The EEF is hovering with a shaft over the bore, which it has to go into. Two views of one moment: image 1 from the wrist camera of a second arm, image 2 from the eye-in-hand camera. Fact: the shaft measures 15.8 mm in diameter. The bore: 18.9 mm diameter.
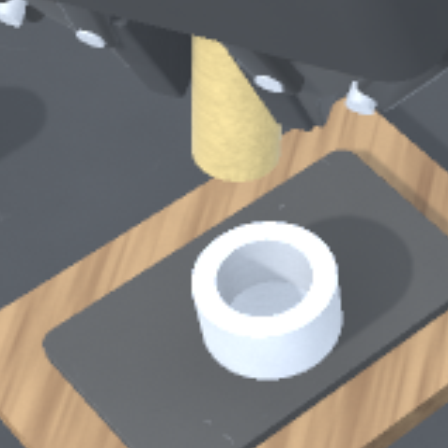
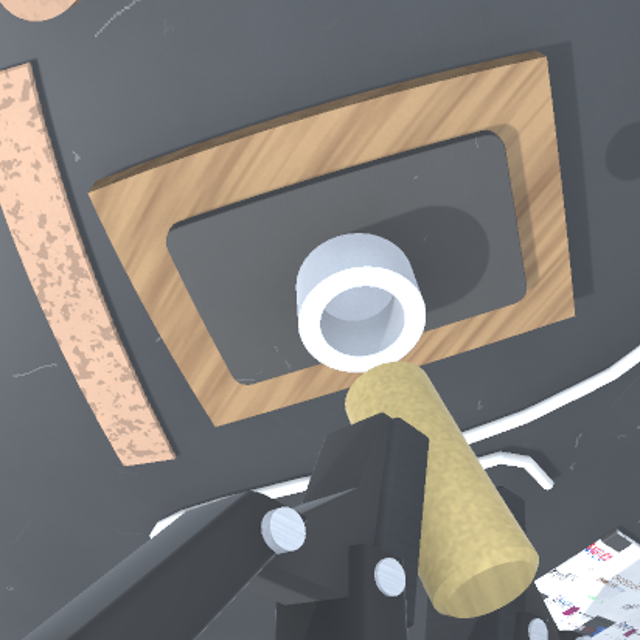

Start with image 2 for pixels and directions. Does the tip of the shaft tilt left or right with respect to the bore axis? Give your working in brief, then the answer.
Tip at (385, 392)
30 mm back along its center line: (452, 521)
If it were straight, that would be at (422, 529)
The difference has a component of 32.0 px right
At about 6.93 px/mm, that's 32.0 / 6.93 = 4.6 mm
Its rear end leans asin(4.6 / 30) = 9° that way, so its tip points left
Answer: Left
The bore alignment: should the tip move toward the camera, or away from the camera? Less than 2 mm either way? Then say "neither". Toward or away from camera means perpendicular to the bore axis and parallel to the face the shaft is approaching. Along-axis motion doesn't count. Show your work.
Image 2: tip at (385, 392), bore at (362, 322)
Image 1: tip at (236, 156), bore at (264, 277)
Let g be the gap along the axis, d the offset away from image 2's camera, and s the offset to the right in image 2
s ≈ 1.4 mm
In image 2 it looks 12.9 mm out along the axis: 0.59 g + 0.8 d - 0.01 s = 12.9
In image 1 it looks 22.7 mm out along the axis: 0.61 g - 0.73 d + 0.32 s = 22.7
Solving: g = 29.6 mm, d = -5.7 mm
Answer: Away
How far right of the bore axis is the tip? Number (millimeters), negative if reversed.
1.4
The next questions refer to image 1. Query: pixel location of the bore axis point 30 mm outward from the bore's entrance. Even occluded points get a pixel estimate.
(246, 177)
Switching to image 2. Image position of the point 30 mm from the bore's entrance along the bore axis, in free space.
(384, 418)
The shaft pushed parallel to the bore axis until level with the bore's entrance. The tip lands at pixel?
(364, 299)
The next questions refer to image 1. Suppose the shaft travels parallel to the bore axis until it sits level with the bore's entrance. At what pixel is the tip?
(254, 255)
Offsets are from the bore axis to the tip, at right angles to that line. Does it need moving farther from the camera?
No.
